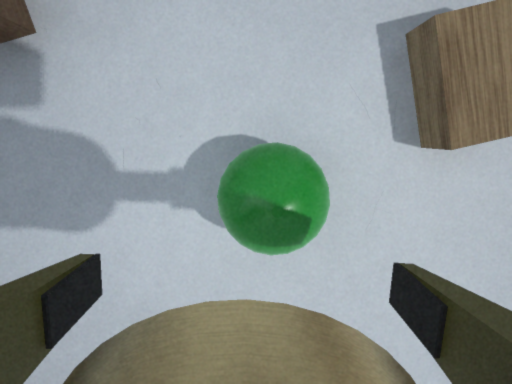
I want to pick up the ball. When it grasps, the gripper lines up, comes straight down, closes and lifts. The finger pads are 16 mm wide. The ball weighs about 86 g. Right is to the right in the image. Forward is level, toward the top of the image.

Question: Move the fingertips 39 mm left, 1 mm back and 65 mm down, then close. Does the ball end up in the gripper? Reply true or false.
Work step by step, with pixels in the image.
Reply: Open fingertips: (86, 226) and (275, 232)
Their height above the table: 39 mm
Way in: a finger hits the ball at (280, 232).
Answer: false
